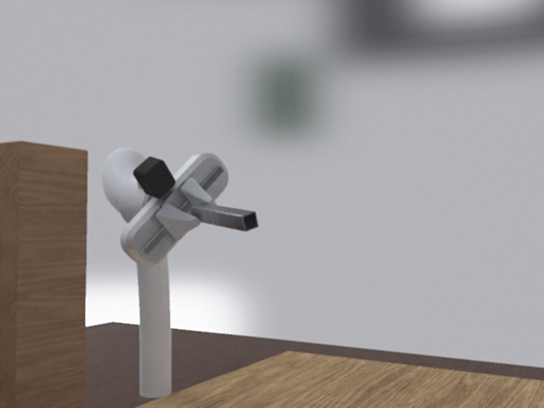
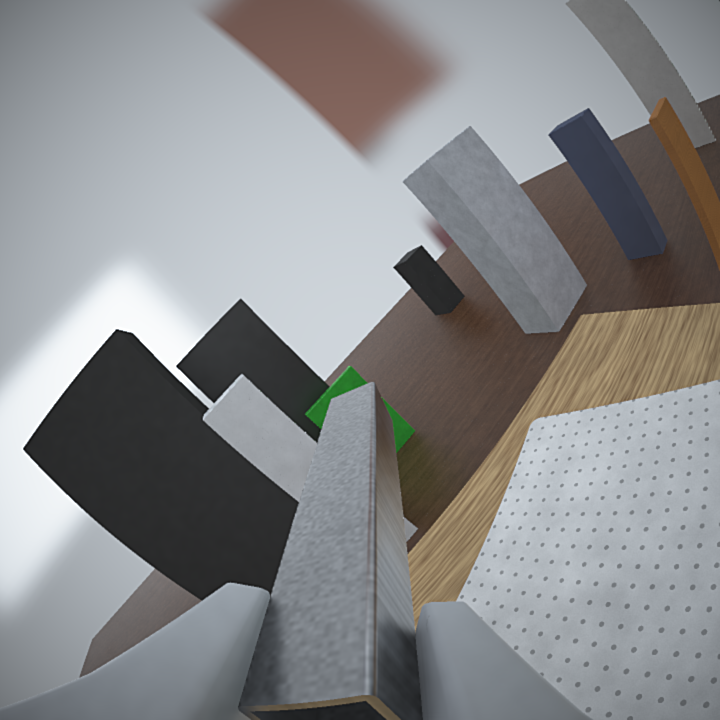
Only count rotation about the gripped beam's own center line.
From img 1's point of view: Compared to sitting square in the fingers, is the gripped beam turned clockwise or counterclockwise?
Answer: Clockwise
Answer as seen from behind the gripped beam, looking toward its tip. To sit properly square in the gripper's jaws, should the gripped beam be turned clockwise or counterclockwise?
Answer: Clockwise
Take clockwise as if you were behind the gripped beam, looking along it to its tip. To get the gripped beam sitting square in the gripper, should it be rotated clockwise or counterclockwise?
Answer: Clockwise
